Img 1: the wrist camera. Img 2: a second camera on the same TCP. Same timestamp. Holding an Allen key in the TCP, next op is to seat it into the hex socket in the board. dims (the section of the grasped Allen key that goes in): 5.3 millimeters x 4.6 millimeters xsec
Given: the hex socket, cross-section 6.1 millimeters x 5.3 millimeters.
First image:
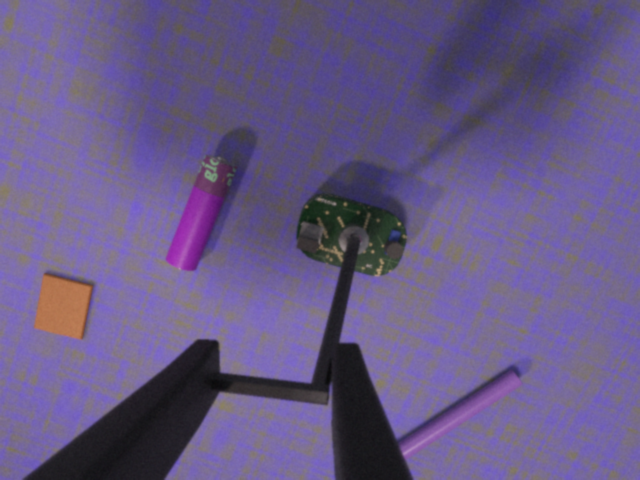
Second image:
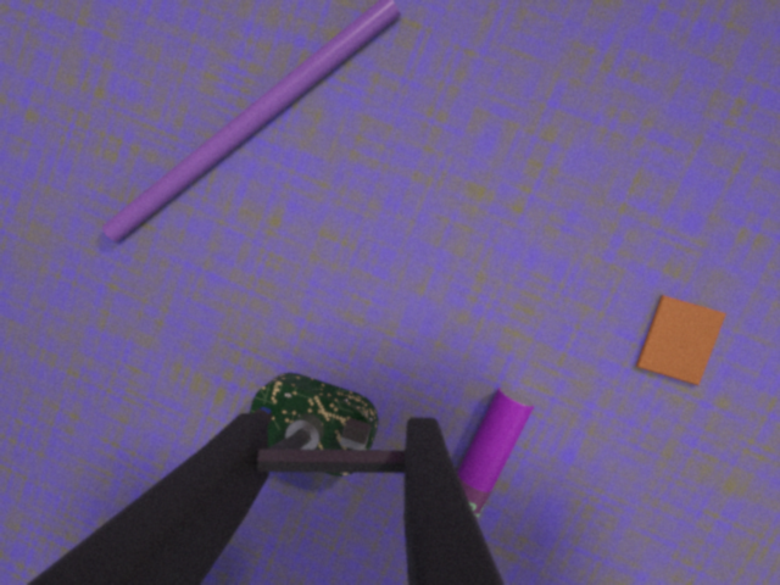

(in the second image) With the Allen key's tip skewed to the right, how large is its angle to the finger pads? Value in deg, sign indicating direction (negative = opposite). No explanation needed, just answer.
-7

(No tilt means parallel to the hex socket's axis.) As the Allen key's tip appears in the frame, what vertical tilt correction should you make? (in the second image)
Tip tilted up

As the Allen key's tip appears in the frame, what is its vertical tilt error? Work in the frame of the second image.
Tip tilted down

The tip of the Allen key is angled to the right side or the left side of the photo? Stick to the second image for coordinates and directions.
It is angled to the left side.

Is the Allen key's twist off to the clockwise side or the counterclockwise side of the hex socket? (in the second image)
counterclockwise

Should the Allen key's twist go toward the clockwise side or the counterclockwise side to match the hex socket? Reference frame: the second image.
clockwise
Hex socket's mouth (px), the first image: (354, 240)
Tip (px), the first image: (354, 240)
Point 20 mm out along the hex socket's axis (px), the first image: (359, 251)
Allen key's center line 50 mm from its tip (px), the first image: (336, 316)
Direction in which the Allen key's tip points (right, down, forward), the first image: [0.17, -0.48, 0.86]
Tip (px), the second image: (301, 438)
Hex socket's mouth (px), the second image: (302, 436)
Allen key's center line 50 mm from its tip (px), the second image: (287, 448)
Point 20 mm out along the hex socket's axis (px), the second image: (284, 459)
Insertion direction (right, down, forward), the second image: [0.14, -0.12, 0.98]
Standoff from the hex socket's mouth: 1.0 mm
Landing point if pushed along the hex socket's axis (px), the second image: (302, 437)
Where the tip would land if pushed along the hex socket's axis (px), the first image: (354, 240)
